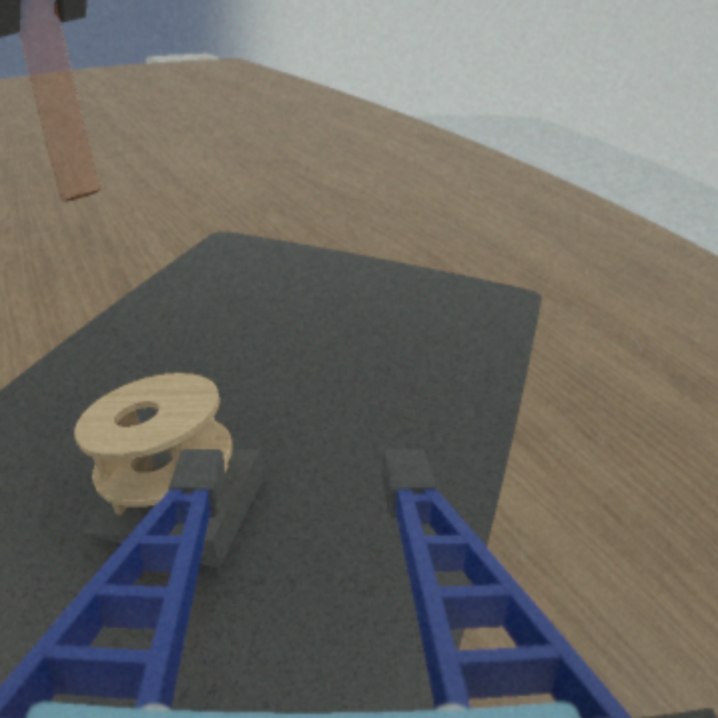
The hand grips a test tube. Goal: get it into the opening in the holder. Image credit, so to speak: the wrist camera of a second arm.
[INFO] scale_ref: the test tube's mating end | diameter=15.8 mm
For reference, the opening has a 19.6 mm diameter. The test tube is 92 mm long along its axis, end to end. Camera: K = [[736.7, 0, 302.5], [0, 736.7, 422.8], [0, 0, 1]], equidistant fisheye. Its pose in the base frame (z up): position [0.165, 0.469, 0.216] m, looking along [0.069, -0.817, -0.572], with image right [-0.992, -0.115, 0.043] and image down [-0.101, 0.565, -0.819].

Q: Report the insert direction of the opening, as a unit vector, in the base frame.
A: [-0.24, 0.03, -0.97]
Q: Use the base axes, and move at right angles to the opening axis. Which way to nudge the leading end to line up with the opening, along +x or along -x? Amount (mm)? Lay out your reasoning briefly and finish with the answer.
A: Move right ≈ -5.4 mm, along [-0.87, -0.45, 0.19]
Move to the far side ≈ -10.3 mm, along [0.43, -0.89, -0.14]
x: -5.4 × -0.87 + -10.3 × 0.43 = 0.3 mm
Answer: 0.3 mm +x
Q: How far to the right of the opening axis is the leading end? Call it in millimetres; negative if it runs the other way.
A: 5.4
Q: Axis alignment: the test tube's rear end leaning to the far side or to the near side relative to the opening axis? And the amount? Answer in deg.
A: 3° to the far side
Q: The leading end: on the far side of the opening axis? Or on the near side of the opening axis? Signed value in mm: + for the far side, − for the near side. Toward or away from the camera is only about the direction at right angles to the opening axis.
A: 10.3
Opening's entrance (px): (136, 413)
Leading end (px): (81, 195)
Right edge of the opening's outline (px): (159, 406)
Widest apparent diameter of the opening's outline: 47 px
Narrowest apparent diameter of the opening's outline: 21 px
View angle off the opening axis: 64°
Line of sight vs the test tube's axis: 83°
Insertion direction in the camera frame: [0.19, 0.84, 0.51]
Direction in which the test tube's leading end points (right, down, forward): [0.18, 0.87, 0.47]
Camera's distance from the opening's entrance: 30.3 cm
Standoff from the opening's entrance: 89.8 mm
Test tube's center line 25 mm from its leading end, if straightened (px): (63, 133)
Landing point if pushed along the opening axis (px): (145, 399)
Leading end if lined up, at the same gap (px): (68, 204)
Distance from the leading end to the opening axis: 11.7 mm
